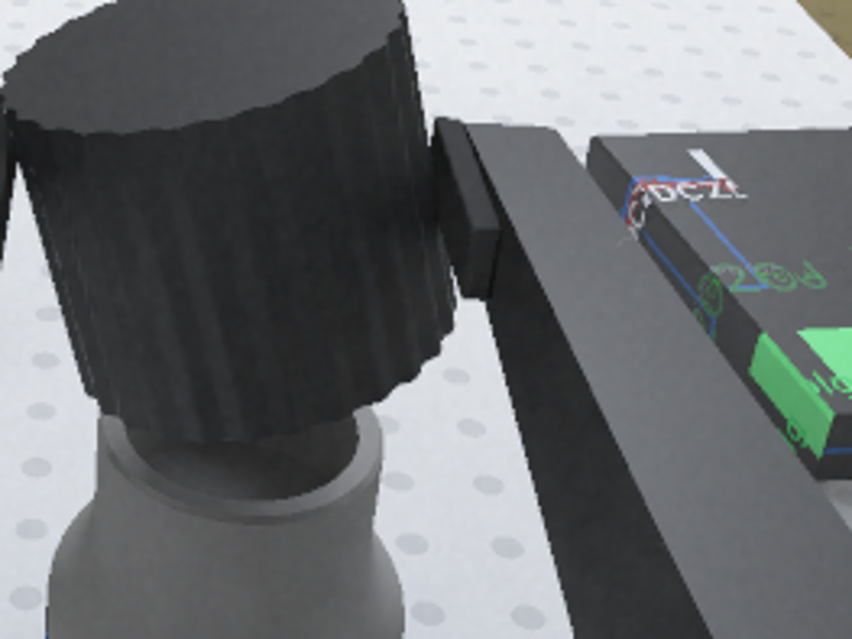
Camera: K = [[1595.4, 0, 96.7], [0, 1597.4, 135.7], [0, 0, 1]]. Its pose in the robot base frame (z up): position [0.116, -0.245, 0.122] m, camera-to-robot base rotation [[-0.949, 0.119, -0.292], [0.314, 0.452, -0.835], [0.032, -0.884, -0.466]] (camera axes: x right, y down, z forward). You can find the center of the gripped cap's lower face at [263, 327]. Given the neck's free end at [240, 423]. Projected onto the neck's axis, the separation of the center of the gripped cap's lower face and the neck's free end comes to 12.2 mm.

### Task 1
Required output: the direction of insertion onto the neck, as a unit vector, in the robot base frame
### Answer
[0.00, 0.00, -1.00]
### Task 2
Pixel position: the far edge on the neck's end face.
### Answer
[248, 344]
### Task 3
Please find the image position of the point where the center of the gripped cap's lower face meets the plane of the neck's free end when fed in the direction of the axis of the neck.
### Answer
[252, 448]
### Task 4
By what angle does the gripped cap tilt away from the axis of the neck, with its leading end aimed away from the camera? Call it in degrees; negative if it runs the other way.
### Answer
-2
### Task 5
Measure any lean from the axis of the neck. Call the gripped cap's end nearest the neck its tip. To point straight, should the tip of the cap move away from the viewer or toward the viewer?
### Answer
away
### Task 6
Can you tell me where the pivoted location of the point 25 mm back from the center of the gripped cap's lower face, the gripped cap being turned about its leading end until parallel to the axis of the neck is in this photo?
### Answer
[291, 45]
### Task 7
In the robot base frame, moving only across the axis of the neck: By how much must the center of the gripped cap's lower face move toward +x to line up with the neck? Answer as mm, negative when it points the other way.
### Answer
-0.4
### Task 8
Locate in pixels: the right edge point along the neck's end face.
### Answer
[379, 438]
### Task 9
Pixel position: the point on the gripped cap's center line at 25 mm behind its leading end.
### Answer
[198, 44]
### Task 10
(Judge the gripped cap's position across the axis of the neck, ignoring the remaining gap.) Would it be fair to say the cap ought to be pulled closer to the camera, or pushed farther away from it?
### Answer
pushed
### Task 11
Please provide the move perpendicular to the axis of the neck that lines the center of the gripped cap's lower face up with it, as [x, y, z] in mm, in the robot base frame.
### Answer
[-0.4, -3.4, 0.0]
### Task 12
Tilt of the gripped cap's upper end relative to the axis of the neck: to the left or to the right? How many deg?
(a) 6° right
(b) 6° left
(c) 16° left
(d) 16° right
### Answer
c
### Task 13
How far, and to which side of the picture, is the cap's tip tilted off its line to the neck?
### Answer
16° to the right
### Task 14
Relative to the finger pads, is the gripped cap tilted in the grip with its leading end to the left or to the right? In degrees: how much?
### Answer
right, 16°
